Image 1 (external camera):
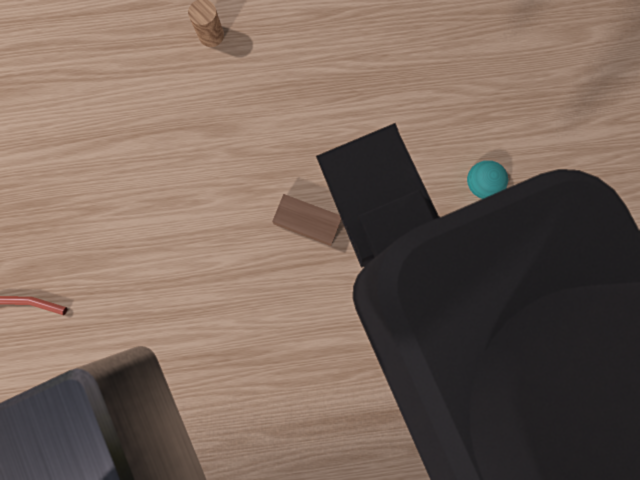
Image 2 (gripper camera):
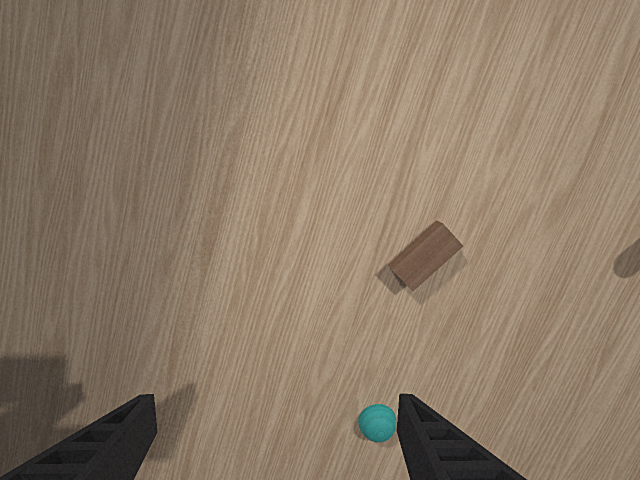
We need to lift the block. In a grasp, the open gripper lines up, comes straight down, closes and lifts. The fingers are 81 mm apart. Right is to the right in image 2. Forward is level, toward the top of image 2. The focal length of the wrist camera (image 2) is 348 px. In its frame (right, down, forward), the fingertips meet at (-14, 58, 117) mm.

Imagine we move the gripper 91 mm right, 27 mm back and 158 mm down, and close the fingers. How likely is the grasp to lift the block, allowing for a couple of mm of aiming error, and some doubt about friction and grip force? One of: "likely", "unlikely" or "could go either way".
unlikely

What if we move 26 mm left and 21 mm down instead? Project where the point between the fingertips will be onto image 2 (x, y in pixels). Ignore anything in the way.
(216, 376)

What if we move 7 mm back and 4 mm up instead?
(277, 439)

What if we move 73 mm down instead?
(290, 318)

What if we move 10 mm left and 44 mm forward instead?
(243, 289)
